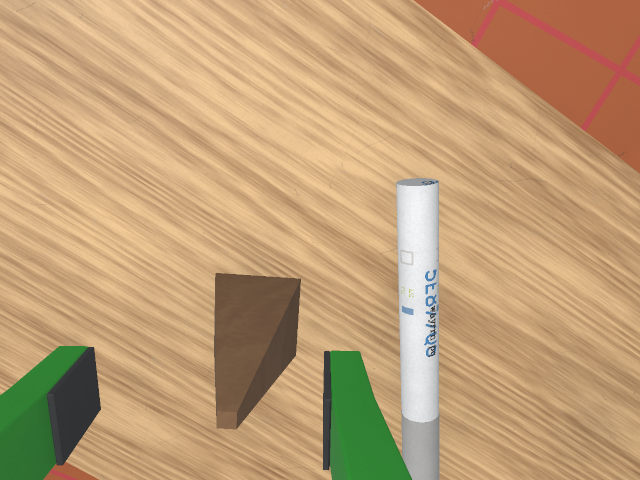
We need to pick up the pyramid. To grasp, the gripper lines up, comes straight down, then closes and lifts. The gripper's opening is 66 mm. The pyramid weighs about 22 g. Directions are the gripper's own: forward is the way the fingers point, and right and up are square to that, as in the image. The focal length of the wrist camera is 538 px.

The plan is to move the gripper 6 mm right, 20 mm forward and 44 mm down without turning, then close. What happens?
The fingers miss it, and close on air.
